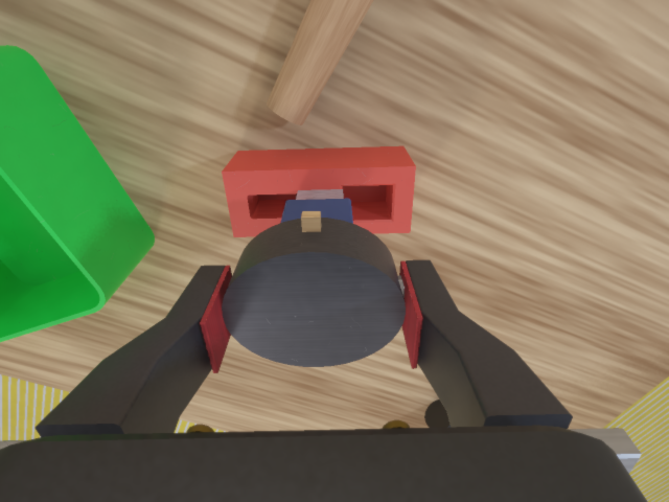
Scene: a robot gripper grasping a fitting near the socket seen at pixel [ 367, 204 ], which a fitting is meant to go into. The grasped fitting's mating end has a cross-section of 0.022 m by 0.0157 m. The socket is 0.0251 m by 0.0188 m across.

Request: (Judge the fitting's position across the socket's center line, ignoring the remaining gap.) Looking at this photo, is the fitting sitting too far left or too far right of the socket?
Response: It's sitting too far left.
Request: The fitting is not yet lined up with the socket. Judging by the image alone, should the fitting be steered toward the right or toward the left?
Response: Toward the right
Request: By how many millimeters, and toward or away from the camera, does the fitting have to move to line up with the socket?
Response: 2.0 mm away from the camera.
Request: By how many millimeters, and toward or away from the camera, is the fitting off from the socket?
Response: 2.0 mm toward the camera.
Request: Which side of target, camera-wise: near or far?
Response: Near.
